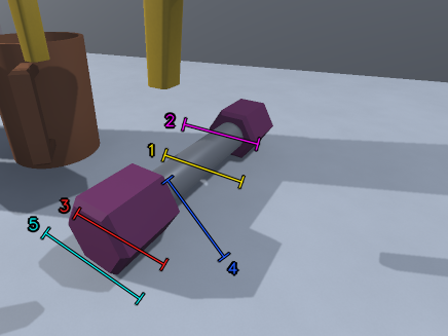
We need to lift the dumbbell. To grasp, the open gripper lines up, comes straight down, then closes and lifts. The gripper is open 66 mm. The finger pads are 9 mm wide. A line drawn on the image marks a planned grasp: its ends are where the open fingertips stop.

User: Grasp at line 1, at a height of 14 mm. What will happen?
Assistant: It's held firmly, and lifts cleanly.
